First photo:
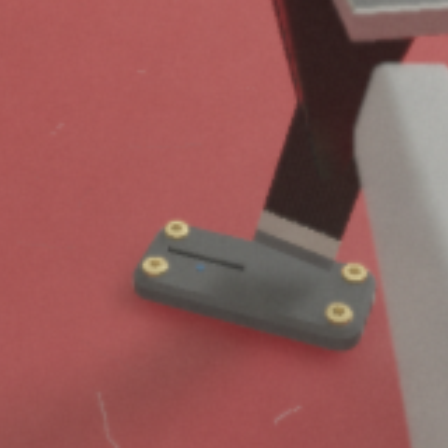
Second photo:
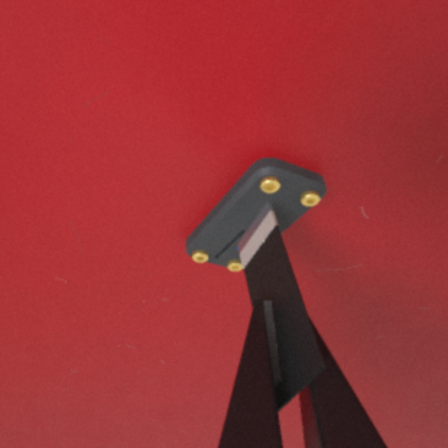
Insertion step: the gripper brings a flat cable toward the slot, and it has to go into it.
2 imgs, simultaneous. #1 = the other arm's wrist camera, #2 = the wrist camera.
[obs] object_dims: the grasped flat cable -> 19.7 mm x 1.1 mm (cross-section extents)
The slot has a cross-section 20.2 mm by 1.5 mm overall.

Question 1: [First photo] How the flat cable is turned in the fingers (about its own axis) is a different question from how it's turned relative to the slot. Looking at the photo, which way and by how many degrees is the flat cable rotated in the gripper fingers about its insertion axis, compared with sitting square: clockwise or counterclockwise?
clockwise, 25.0°

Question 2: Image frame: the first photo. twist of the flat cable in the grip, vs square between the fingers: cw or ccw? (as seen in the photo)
cw

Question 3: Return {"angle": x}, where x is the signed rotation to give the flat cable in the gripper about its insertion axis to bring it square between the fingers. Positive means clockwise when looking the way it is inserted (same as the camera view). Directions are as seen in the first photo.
{"angle": -25.0}

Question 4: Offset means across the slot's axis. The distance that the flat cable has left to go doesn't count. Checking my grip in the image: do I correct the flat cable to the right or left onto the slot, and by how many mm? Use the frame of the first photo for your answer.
Left, 20.7 mm

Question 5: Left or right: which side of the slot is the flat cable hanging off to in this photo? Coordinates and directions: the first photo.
right

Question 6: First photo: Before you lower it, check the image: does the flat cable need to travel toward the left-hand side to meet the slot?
Yes

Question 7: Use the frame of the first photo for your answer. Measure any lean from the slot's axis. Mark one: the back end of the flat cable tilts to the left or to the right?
right

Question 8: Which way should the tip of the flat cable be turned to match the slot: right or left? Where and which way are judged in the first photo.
Right

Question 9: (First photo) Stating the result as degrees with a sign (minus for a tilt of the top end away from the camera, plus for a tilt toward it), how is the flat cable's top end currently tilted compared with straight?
+3.3°

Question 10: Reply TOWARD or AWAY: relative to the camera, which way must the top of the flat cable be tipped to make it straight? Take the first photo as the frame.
AWAY

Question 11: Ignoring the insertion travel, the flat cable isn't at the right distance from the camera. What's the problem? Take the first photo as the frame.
It's too close to the camera.

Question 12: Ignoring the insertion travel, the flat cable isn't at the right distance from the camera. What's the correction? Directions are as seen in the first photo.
Move it farther from the camera.
